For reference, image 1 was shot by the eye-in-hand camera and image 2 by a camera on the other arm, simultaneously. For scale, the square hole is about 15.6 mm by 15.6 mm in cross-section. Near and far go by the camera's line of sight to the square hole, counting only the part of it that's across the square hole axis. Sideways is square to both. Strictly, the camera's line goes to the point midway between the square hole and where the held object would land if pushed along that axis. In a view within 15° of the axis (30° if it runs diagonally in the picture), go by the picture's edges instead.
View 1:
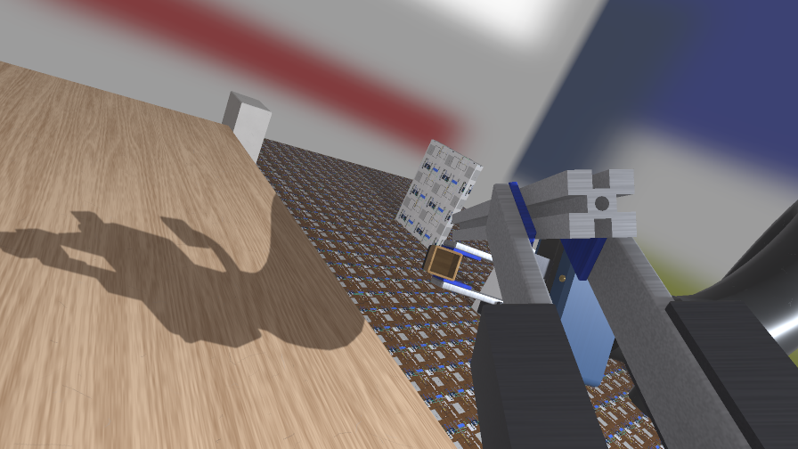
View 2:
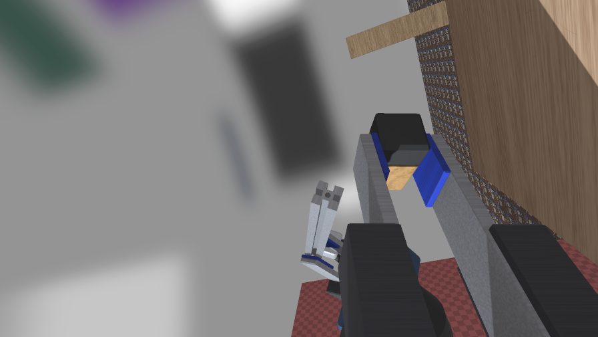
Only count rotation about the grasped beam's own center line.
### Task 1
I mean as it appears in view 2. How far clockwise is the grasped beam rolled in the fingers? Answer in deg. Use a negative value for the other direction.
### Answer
0.3
